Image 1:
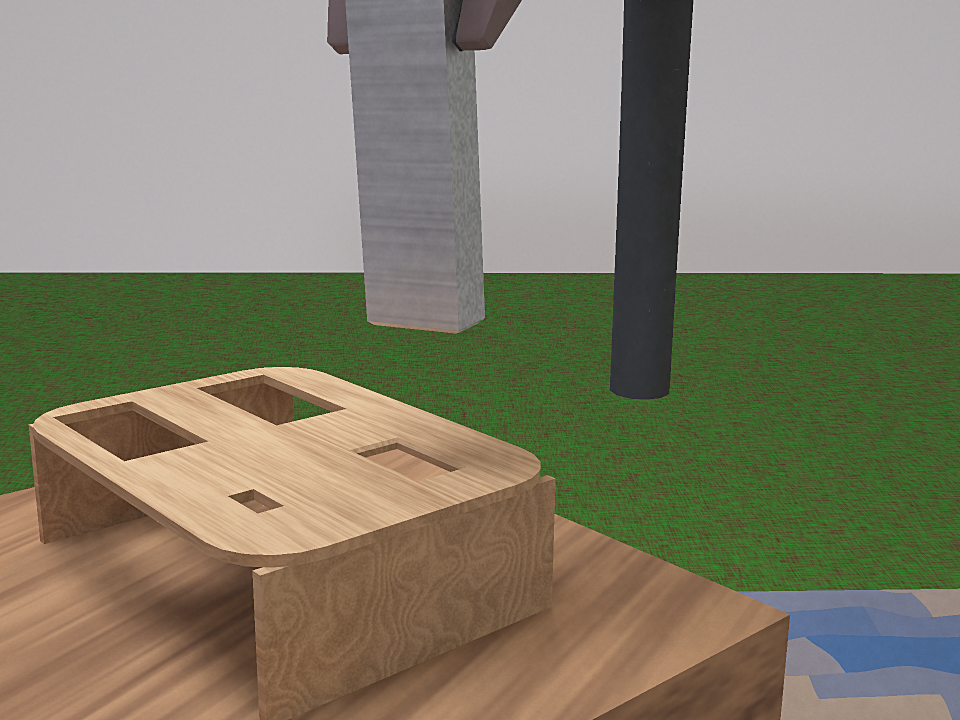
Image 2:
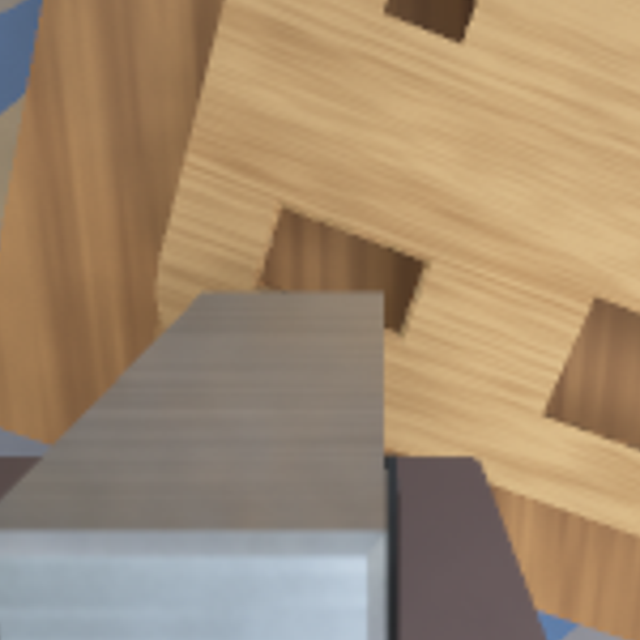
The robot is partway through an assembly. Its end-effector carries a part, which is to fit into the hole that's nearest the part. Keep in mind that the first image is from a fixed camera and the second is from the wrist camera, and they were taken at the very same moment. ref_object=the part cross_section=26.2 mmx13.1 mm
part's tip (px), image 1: (426, 324)
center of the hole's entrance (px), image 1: (407, 458)
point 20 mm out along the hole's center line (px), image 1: (407, 383)
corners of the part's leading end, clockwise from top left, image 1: (374, 325), (397, 315), (478, 323), (457, 333)
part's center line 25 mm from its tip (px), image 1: (420, 224)
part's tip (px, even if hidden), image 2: (295, 335)
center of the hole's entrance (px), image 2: (341, 273)
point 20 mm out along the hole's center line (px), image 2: (331, 296)
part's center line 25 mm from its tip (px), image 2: (279, 377)
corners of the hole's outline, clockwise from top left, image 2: (280, 207), (426, 262), (399, 335), (257, 284)
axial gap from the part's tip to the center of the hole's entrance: 35 mm
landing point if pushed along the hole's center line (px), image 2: (318, 288)
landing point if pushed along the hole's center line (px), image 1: (426, 458)
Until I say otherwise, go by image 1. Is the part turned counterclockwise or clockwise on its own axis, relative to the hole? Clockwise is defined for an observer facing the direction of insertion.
counterclockwise
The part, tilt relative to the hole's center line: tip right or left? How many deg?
3° right
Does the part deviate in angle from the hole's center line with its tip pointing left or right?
right
